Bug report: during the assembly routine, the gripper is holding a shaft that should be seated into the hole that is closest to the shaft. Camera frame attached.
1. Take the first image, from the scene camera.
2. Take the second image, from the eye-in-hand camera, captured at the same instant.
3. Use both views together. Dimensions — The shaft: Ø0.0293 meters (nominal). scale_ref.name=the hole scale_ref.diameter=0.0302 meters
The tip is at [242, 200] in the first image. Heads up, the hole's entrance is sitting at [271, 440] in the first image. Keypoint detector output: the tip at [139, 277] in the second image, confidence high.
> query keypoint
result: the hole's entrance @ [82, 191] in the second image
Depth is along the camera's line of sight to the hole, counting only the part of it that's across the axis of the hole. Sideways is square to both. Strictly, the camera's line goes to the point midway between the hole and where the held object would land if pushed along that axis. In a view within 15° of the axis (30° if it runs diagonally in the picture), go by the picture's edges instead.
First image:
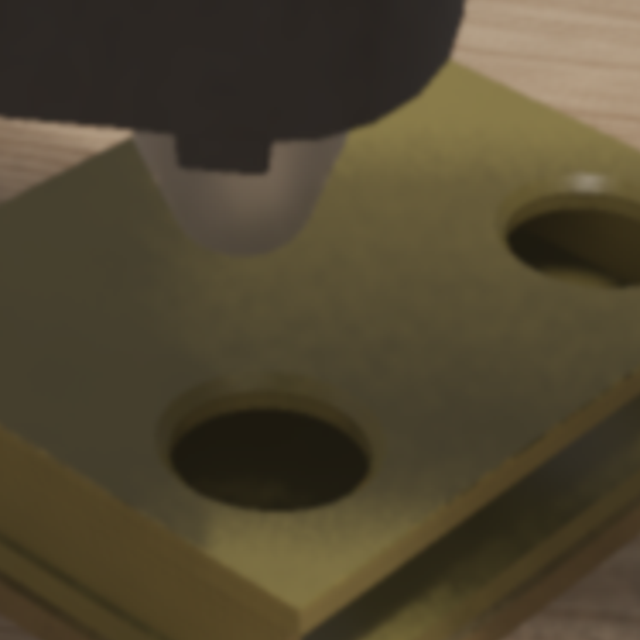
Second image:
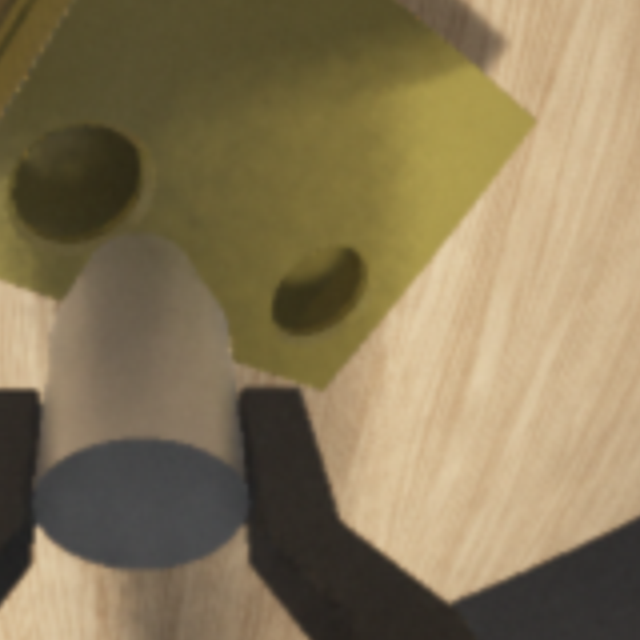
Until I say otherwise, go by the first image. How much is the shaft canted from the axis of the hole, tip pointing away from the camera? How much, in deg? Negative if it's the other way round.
18
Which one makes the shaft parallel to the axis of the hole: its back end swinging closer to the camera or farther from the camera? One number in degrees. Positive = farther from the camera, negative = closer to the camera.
18
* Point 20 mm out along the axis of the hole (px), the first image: [276, 325]
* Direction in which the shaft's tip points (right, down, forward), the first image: [-0.04, 0.47, 0.88]
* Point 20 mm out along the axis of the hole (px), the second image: [108, 241]
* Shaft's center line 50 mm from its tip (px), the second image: [140, 495]
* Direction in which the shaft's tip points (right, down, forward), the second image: [0.01, -0.57, 0.82]
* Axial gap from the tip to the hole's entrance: 40 mm
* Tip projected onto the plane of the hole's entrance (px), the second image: [80, 170]
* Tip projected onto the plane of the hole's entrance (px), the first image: [235, 437]
